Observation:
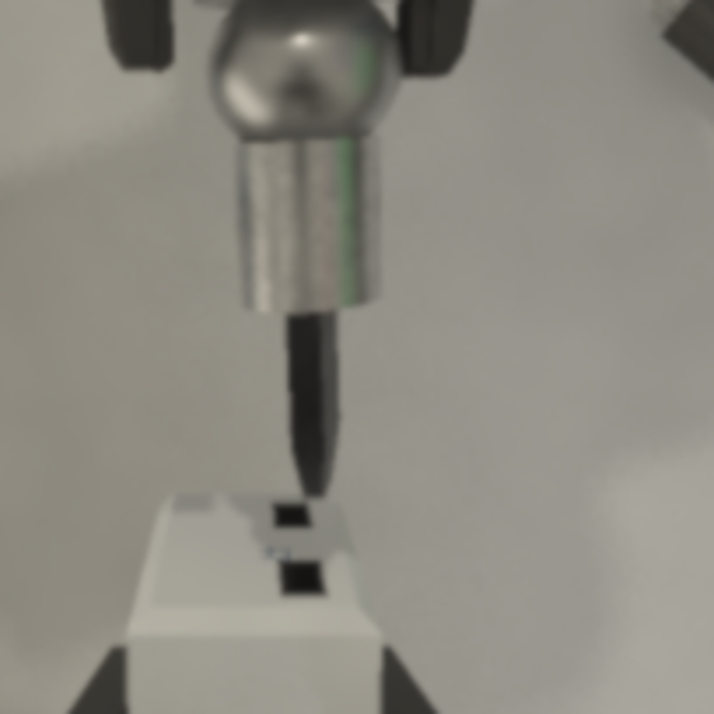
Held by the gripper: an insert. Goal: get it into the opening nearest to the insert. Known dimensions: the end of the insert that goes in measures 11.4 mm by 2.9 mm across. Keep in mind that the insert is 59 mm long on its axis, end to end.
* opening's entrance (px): (301,577)
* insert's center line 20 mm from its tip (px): (310,251)
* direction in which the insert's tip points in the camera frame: [0.05, 0.94, 0.35]
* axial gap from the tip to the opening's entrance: 8.6 mm
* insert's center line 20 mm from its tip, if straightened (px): (322,250)
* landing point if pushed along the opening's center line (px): (316,585)

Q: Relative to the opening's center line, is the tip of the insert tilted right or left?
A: right

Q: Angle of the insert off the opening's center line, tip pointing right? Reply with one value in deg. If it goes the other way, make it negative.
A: +3

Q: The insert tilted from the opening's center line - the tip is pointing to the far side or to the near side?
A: far side

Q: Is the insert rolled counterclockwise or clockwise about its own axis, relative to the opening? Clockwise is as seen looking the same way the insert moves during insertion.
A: clockwise

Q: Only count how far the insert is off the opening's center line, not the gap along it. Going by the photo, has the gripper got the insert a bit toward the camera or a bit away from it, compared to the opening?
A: A bit toward the camera, 2.6 mm.

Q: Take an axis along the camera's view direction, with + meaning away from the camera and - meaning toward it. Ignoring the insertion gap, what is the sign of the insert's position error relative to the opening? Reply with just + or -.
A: -
